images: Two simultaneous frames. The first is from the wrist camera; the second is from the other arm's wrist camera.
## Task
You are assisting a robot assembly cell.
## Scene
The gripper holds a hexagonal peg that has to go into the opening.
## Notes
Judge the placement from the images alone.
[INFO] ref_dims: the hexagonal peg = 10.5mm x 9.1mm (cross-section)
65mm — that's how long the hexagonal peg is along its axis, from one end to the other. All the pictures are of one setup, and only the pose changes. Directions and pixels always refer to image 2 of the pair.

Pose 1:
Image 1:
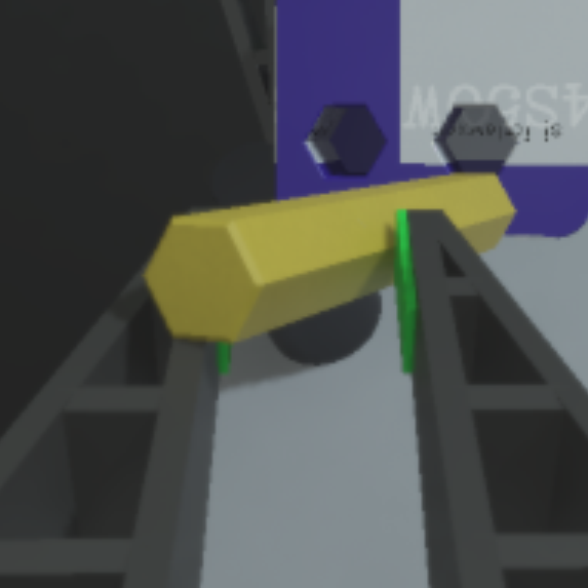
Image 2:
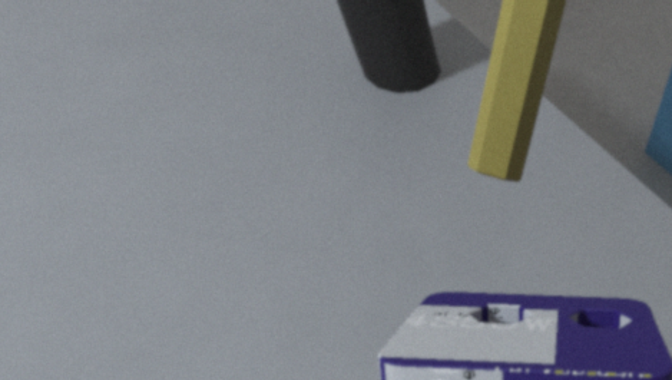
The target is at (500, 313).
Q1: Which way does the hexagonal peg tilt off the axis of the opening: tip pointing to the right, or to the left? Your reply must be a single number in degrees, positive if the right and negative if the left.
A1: -14

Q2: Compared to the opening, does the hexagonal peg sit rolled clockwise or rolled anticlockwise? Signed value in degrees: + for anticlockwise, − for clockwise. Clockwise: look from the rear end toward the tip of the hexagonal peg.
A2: 0

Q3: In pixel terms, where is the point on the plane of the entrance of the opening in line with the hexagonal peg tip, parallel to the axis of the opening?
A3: (494, 300)

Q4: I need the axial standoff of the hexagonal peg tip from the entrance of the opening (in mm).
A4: 25 mm

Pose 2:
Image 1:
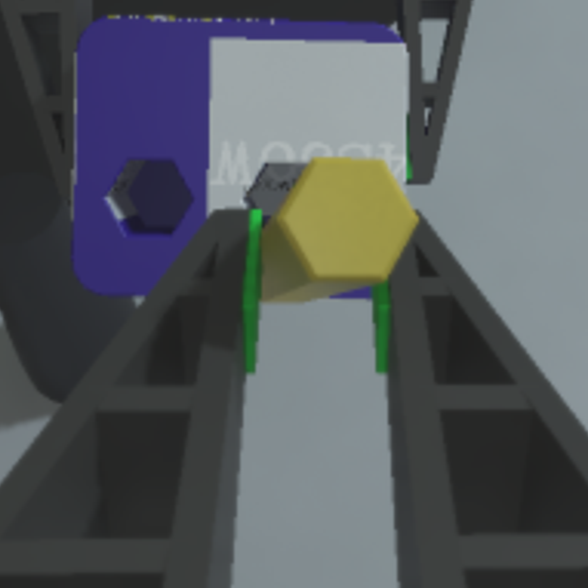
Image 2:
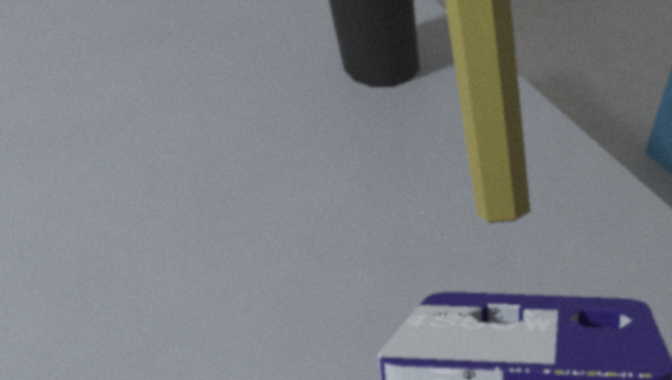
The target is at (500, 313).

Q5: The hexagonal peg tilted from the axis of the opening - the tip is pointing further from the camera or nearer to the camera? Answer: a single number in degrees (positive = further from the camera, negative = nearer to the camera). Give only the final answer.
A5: 8

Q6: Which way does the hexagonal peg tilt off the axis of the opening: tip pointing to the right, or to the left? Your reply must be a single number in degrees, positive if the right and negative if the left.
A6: 7

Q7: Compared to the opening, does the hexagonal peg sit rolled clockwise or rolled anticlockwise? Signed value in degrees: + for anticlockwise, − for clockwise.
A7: 1

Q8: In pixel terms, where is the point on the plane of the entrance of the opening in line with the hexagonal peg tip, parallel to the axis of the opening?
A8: (503, 302)

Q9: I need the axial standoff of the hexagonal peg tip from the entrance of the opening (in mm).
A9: 18 mm

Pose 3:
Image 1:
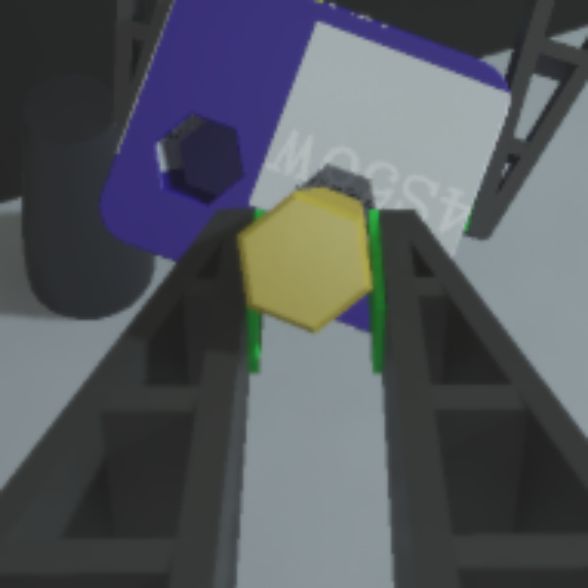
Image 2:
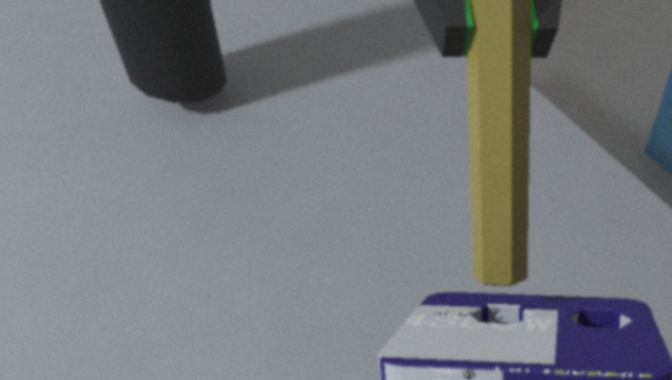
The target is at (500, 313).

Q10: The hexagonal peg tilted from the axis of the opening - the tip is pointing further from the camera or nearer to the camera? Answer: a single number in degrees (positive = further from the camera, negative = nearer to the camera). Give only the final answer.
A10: 2

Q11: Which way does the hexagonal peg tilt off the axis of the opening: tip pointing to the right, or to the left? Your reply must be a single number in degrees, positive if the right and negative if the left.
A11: 0

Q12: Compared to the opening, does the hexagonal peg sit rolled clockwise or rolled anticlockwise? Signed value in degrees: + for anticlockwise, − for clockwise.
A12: -1

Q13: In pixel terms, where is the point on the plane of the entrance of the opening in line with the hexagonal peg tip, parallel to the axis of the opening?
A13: (500, 310)

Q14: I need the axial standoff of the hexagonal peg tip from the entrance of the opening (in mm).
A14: 6 mm
